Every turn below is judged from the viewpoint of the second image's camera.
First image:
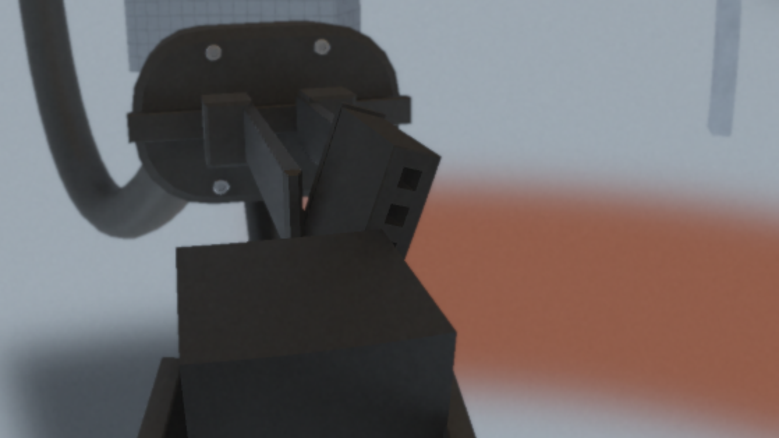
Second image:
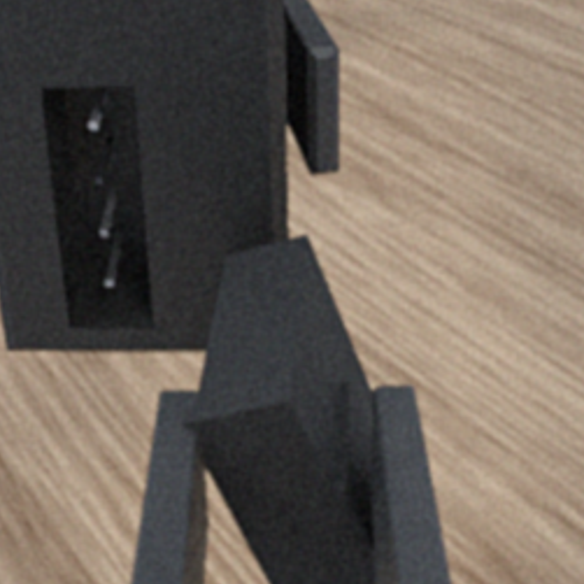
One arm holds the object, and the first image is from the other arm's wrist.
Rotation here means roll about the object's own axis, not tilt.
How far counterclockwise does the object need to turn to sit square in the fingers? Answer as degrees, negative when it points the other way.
-19
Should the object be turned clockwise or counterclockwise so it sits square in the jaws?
clockwise
